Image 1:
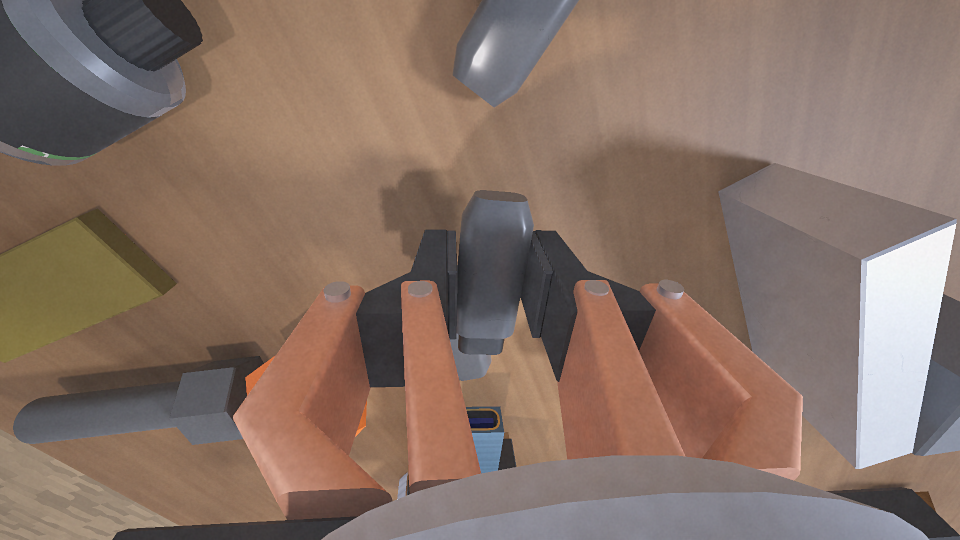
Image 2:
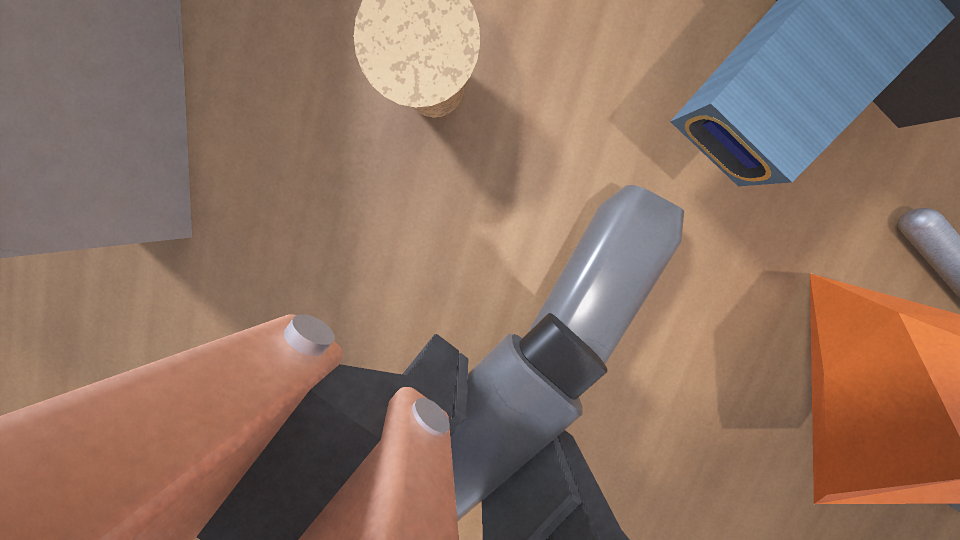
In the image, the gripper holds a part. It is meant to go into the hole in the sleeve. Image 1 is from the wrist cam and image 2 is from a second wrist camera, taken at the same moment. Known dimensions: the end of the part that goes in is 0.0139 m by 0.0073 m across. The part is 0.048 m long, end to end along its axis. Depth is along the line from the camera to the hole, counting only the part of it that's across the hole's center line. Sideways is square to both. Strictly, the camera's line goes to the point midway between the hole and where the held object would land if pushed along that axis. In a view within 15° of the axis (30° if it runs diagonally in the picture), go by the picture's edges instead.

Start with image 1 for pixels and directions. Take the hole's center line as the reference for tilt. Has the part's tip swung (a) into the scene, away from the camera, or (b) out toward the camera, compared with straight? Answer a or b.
b
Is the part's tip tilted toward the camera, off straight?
Yes.
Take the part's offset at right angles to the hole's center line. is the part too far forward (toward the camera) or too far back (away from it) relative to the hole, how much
too far forward, 3.7 mm
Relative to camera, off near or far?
Near
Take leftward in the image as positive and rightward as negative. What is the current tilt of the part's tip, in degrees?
2°
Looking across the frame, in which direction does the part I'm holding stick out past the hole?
To the left.
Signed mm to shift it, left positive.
-2.1 mm
